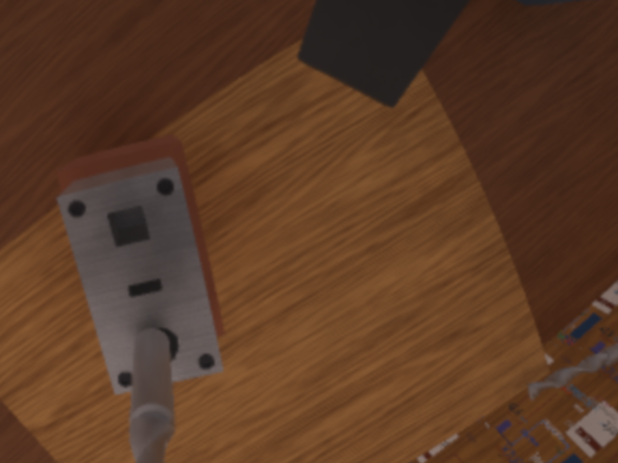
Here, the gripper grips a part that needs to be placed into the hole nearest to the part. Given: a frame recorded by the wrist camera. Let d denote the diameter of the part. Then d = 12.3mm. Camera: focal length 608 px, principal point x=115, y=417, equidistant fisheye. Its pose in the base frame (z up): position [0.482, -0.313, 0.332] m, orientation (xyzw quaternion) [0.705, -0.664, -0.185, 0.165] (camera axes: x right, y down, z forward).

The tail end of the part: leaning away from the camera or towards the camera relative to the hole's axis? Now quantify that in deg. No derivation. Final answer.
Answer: away, 1°

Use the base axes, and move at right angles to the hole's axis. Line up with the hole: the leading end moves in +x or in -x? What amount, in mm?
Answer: -x, 2.5 mm

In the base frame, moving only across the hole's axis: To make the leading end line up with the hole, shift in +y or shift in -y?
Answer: -y

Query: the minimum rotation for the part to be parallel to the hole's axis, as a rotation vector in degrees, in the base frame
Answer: [0, 1, 0]

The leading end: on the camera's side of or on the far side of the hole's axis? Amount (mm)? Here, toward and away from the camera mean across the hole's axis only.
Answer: camera's side, 2.8 mm

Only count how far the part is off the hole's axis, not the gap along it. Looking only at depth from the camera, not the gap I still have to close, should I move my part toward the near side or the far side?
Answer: Toward the far side.
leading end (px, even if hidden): x=151, y=343
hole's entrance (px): x=159, y=346
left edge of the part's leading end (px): x=137, y=343
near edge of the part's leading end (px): x=151, y=330
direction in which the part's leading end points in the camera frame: [0.05, -0.50, 0.87]
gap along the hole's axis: 3.8 mm
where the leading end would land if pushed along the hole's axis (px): x=151, y=339
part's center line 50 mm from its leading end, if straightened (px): x=153, y=409
